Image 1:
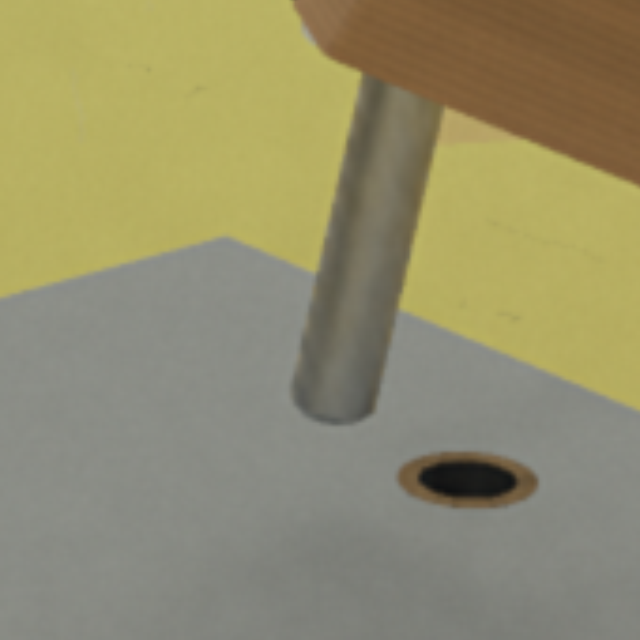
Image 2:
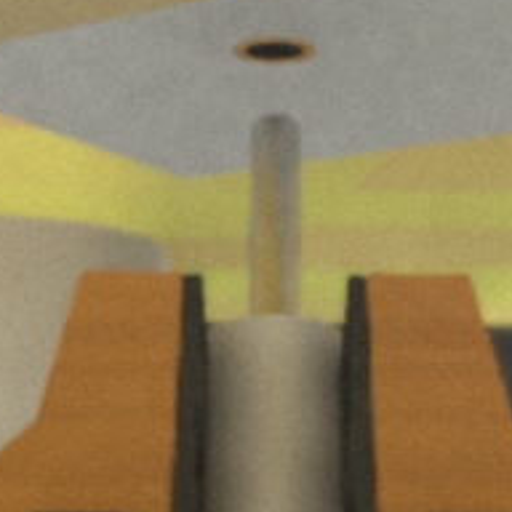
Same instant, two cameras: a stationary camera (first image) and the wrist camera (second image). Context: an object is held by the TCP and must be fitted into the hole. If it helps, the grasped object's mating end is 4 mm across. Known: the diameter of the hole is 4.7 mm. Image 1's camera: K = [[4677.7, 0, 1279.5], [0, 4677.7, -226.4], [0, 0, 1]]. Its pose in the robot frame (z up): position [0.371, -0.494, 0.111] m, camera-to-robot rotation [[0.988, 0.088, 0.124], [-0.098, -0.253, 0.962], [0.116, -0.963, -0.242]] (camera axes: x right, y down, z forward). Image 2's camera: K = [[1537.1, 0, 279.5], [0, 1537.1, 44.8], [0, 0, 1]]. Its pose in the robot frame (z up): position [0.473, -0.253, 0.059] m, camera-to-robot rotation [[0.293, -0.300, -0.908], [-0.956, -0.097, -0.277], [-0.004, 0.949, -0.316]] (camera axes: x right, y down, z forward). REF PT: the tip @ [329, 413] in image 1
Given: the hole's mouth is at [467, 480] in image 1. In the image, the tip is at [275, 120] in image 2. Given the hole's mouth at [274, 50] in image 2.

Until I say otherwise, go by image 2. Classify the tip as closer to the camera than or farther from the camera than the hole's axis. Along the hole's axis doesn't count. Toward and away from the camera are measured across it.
farther

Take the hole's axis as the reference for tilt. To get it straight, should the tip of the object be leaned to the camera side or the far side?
Lean it 8° to the camera side.

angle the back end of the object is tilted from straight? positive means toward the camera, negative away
+8°
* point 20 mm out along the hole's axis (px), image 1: [499, 77]
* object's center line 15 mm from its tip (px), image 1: [398, 109]
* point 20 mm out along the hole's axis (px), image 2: [273, 306]
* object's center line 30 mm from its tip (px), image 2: [273, 494]
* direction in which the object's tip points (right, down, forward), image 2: [0.00, -0.89, 0.45]
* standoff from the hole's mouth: 3.7 mm
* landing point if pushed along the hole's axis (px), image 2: [275, 76]
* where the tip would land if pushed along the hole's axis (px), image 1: [324, 488]
